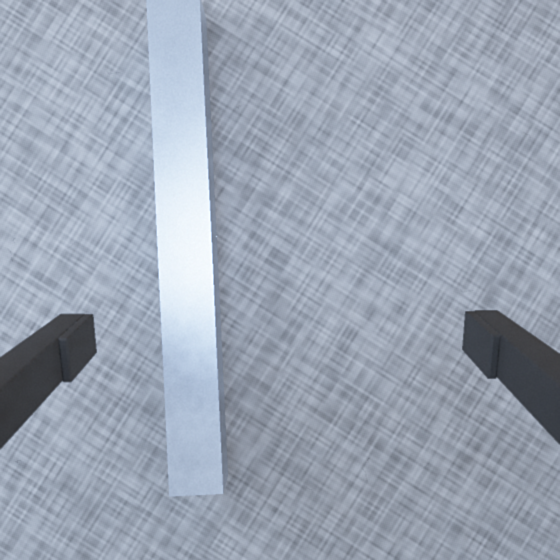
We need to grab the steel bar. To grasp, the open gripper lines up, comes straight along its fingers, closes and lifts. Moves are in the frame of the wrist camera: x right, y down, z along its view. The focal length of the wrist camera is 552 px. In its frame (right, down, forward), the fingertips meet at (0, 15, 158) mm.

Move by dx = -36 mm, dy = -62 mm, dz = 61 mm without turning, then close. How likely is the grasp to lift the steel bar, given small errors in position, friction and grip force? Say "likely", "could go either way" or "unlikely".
could go either way

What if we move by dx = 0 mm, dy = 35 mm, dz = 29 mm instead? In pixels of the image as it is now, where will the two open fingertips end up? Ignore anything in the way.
(124, 429) and (434, 426)

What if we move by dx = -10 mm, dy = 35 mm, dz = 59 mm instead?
(120, 407) and (387, 404)

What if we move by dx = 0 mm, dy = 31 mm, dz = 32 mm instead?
(126, 413) and (432, 410)

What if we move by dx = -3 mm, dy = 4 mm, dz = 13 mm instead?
(98, 341) and (438, 338)

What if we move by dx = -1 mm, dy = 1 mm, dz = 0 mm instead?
(91, 337) and (458, 334)

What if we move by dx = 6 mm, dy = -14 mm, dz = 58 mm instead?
(159, 282) and (428, 280)

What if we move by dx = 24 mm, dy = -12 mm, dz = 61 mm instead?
(207, 286) and (472, 284)
